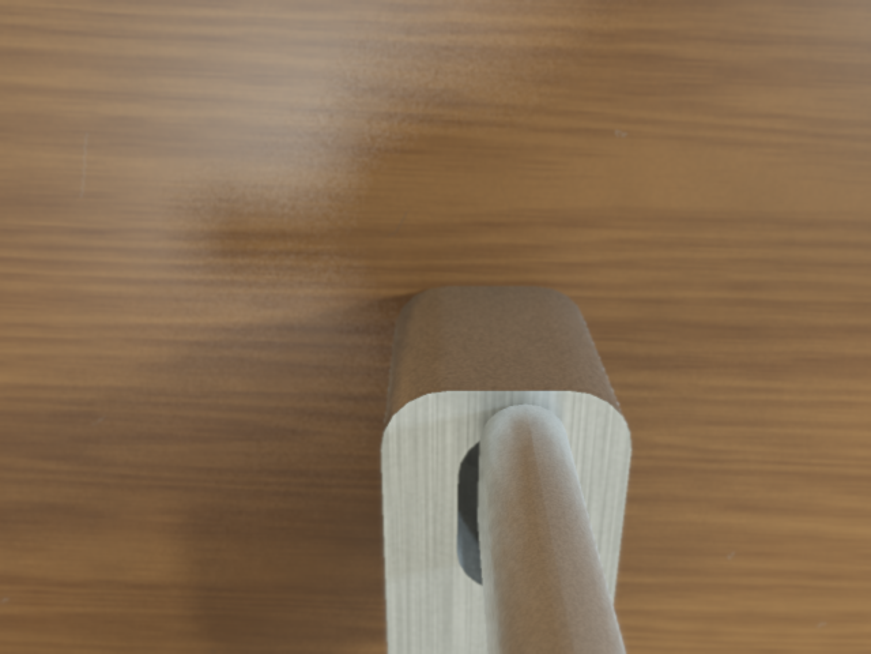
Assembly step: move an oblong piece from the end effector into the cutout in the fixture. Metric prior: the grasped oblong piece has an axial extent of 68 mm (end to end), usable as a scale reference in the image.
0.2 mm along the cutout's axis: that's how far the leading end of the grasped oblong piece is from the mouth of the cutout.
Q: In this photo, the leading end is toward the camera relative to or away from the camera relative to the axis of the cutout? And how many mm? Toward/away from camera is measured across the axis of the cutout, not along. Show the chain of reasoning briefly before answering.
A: Leading end at x=521, y=480, cutout at x=510, y=514
Gap along the axis ≈ 0.2 mm
Pushed straight in, it lands at x=521, y=479
Its miss has a component of 33.3 px toward the camera
Scale that way ≈ 6.58 px/mm
Offset = 33.3 / 6.58 = 5.1 mm
Answer: Toward, 5.1 mm
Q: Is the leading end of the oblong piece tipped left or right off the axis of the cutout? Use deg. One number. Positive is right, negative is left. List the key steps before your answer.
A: Leading end at x=521, y=480
20 mm back along its center line: x=539, y=596
If it were straight, that would be at x=539, y=596
The difference has a component of 0.2 px left
At about 9.89 px/mm, that's 0.2 / 9.89 = 0.0 mm
Its rear end leans asin(0.0 / 20) = 0° that way
Answer: 0
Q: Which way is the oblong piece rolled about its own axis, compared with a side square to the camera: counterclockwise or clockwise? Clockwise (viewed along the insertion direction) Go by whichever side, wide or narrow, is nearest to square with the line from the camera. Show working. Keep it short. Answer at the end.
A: Across its leading end, its midline runs from x=478, y=480 to x=563, y=480
Square to the camera, that would run from x=479, y=486 to x=563, y=474
So it's rolled about 10° clockwise
Answer: Clockwise
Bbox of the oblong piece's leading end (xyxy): [477, 405, 566, 549]
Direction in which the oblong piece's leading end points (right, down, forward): [0.00, -0.42, 0.91]
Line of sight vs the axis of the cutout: 38°
